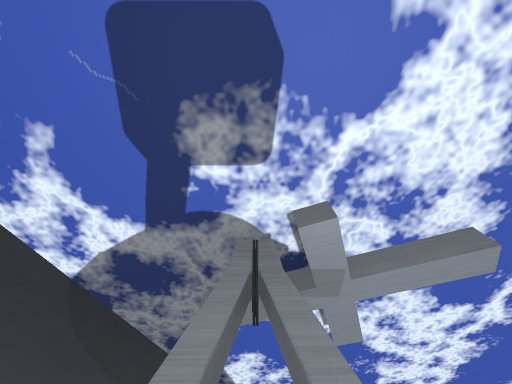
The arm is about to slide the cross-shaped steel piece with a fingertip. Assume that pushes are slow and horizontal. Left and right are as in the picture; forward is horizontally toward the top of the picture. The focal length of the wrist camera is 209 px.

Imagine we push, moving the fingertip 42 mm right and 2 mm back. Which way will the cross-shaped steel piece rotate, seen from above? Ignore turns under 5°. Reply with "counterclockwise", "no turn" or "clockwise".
clockwise

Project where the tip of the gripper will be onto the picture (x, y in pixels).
(353, 255)

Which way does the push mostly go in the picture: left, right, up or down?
right

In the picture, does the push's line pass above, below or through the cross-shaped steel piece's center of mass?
Above it
